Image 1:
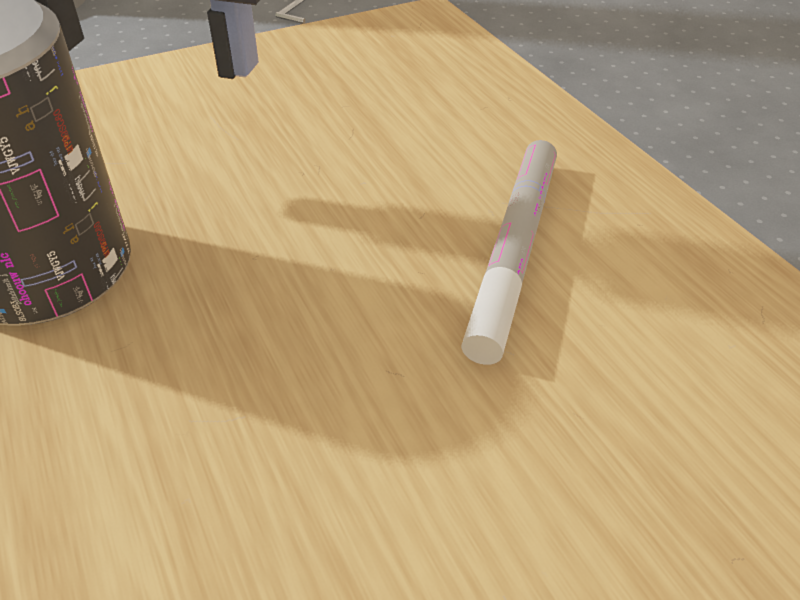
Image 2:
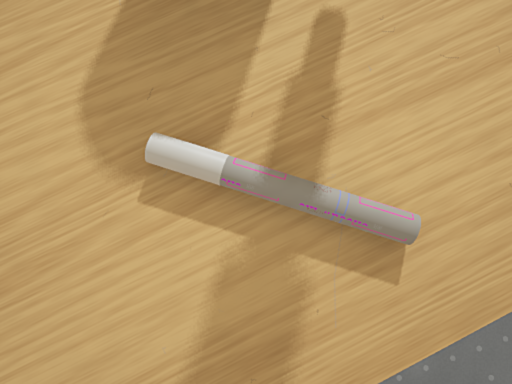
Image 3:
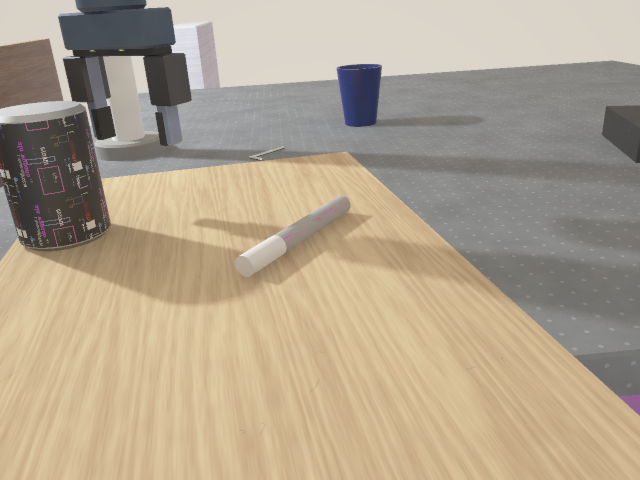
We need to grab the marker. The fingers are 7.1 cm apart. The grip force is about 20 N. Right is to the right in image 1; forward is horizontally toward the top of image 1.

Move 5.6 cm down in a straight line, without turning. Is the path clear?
Yes.
